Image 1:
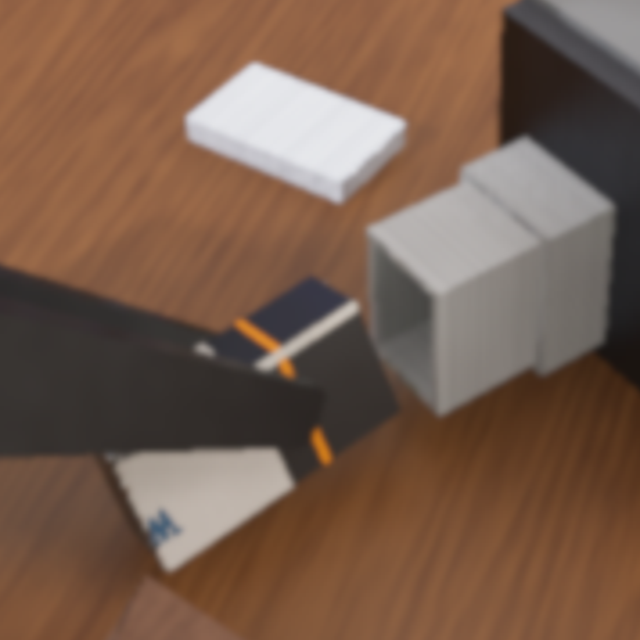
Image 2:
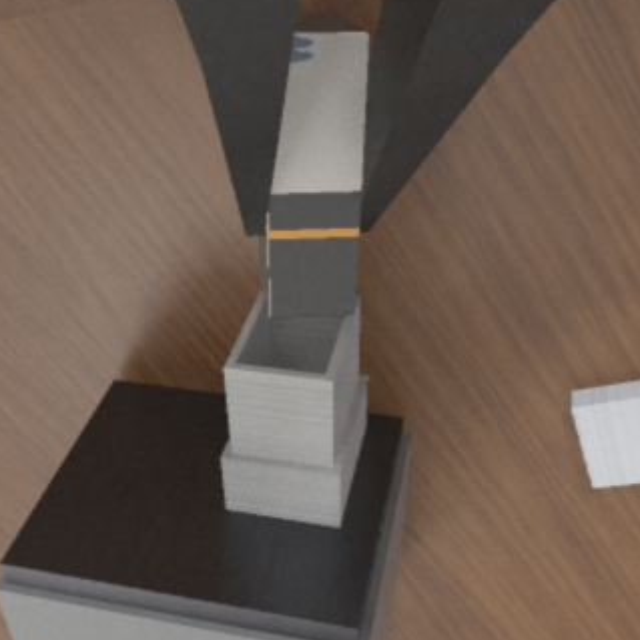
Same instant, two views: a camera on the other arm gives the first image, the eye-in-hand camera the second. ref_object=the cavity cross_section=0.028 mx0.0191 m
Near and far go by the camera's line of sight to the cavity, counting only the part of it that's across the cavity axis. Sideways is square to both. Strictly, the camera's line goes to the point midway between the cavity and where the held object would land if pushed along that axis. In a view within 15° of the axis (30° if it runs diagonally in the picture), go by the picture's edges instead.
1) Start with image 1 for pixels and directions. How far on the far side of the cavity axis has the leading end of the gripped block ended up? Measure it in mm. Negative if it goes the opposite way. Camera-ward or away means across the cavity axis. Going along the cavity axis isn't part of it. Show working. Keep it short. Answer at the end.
Image 1: tip at [357, 341], cavity at [403, 322]
Image 2: tip at [304, 291], cavity at [295, 330]
Let g be the gap along the axis, d the offset away from image 1's camera, and s the offset downward in image 1
s ≈ -0.7 mm
In image 1 it looks 9.5 mm out along the axis: 0.91 g + 0.42 d = 9.5
In image 2 it looks 2.1 mm across the axis (right is positive): 0.82 d - 0.58 s = 2.1
Solving: g = 9.5 mm, d = 2.1 mm
So: +2.1

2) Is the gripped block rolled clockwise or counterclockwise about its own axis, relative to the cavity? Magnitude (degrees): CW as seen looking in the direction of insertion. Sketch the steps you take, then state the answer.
Across its tip, its midline runs from [334, 288] to [379, 393]
Matched to the cavity, that would run from [346, 298] to [367, 383]
So it's rolled about 20° counterclockwise
So: counterclockwise, 20°

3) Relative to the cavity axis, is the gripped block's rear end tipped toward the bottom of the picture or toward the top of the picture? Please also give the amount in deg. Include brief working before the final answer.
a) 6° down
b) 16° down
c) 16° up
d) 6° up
Tip at [357, 341]
50 mm back along its center line: [133, 490]
If it were straight, that would be at [125, 460]
The difference has a component of 30.5 px toward the bottom of the picture
At about 5.65 px/mm, that's 30.5 / 5.65 = 5.4 mm
Its rear end leans asin(5.4 / 50) = 6° that way, so its tip points toward the top of the picture
So: a

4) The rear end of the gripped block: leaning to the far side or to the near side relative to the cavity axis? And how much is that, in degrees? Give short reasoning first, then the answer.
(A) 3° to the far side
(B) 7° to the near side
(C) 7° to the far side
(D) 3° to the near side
If it were straight, the gripped block would be seen about 67° from end-on
It's seen about 74° from end-on
Its rear end leans 74 - 67 = 7° to the far side, so its tip points to the near side
So: C
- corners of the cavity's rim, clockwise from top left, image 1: [373, 241], [433, 296], [433, 403], [375, 347]
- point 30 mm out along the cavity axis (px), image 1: [271, 390]
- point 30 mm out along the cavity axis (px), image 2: [291, 204]
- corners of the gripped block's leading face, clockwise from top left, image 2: [261, 270], [333, 267], [352, 315], [271, 318]
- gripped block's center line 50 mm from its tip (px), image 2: [308, 36]
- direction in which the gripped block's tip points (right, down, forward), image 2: [0.00, 0.86, 0.51]
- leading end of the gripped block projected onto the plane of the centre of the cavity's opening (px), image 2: [305, 328]
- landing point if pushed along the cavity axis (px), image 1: [397, 321]
